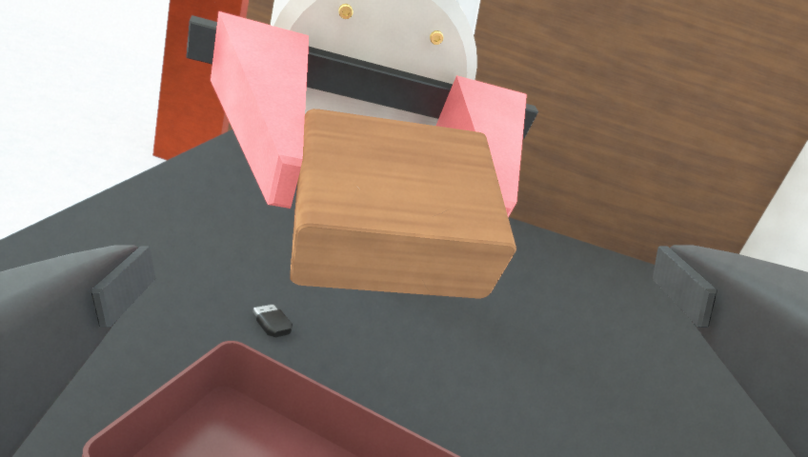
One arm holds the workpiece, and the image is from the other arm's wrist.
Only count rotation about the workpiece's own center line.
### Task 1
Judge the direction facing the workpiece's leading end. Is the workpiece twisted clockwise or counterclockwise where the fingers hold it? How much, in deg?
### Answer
6° counterclockwise
